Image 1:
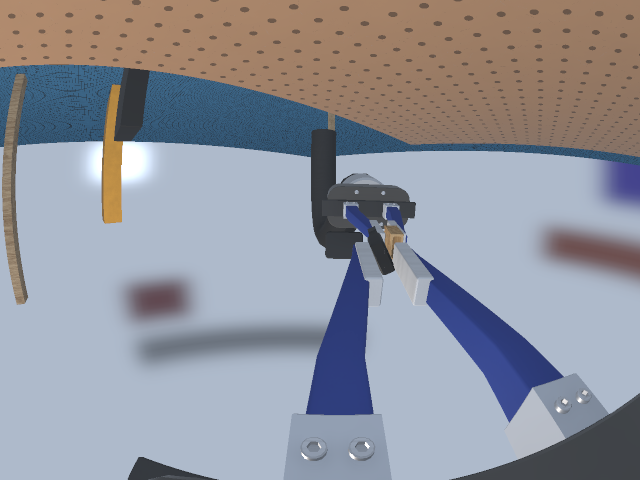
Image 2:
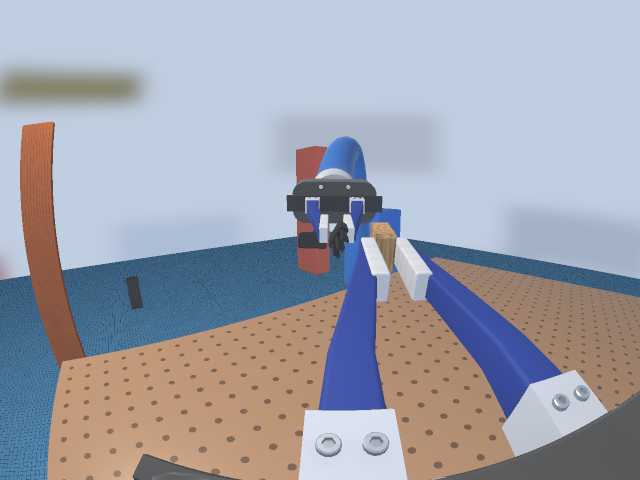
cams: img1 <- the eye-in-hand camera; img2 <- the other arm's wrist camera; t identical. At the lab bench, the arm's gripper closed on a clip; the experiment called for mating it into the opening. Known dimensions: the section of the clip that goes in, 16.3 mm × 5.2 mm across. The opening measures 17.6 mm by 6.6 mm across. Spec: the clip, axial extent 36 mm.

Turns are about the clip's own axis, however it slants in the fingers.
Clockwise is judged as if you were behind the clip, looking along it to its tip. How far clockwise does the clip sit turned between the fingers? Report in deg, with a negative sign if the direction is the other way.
-28
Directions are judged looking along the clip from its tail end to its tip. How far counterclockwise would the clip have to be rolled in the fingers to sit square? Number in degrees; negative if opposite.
-28
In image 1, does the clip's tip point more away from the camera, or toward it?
Away
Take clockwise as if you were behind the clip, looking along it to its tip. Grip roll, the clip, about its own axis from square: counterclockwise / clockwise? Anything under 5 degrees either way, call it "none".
Counterclockwise
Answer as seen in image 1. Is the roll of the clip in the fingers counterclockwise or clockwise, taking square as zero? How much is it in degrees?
28 degrees counterclockwise
